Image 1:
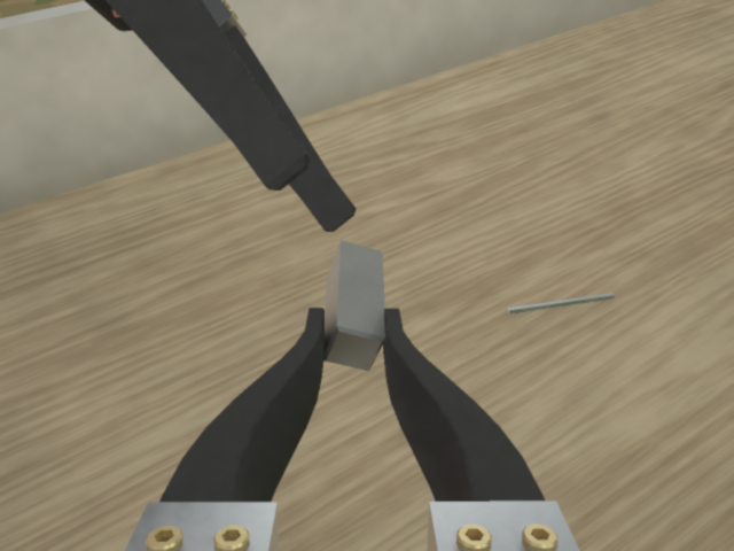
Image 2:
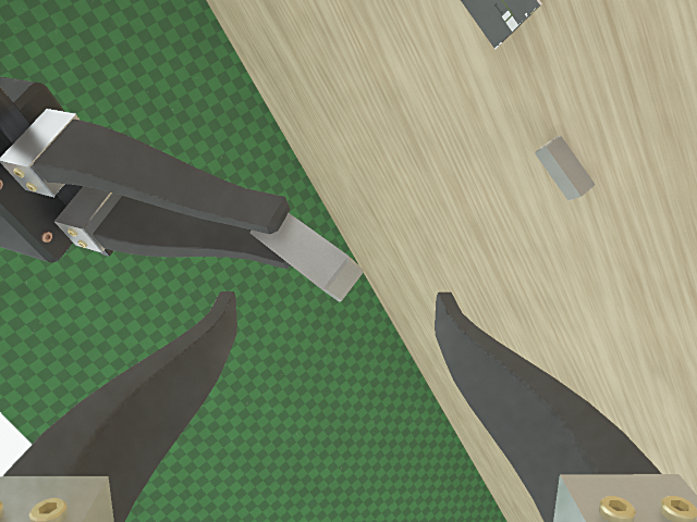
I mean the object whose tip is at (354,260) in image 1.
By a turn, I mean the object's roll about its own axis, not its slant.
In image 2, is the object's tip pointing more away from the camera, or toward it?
toward
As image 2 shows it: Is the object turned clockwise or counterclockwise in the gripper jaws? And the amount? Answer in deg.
18.0 degrees counterclockwise
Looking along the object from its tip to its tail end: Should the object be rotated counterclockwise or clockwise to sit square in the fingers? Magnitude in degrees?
18.0 degrees clockwise
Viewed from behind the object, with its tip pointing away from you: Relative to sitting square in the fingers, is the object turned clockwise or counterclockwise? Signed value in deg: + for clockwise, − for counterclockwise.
18.0
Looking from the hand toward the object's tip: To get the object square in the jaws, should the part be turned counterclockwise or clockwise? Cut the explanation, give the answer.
counterclockwise
